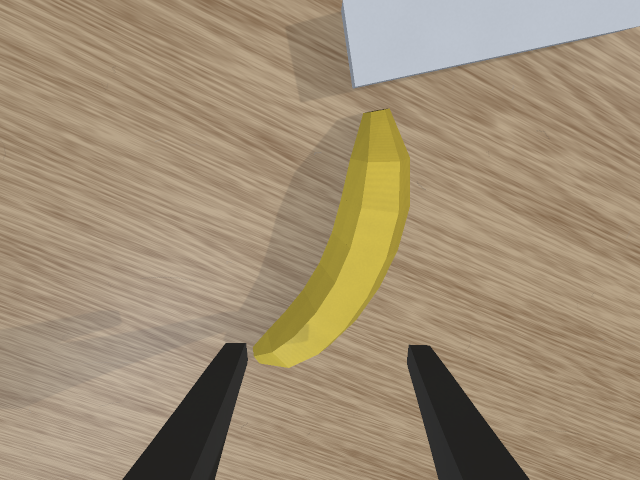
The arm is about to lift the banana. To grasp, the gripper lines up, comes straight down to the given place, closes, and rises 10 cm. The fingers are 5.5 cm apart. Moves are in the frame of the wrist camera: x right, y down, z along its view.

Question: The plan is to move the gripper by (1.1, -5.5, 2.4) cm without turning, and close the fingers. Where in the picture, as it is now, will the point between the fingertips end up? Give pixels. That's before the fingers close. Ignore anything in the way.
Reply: (352, 200)

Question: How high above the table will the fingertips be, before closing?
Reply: 0.9 cm

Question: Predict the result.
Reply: It's held firmly, and lifts cleanly.

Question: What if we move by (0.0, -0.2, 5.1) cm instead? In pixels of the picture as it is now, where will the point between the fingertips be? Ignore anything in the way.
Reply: (324, 314)

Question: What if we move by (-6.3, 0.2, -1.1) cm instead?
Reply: (125, 371)

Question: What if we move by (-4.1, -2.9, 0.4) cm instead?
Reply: (209, 265)

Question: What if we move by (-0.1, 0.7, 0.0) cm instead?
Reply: (324, 373)

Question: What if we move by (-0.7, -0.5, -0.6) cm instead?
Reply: (304, 344)

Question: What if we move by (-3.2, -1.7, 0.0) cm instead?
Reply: (234, 301)

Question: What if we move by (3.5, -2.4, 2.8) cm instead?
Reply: (407, 274)

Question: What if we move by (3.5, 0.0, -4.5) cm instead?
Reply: (498, 423)
